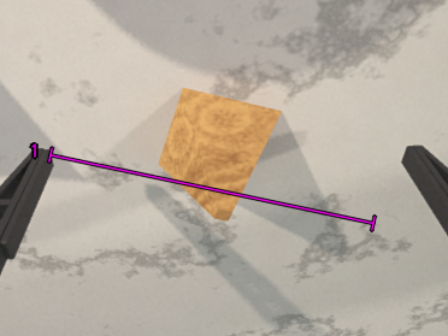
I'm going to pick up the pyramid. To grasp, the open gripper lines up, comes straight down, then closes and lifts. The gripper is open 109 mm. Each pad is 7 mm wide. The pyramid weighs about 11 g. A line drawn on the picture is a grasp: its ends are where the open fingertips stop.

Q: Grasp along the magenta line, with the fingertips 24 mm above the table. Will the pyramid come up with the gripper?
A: Yes.
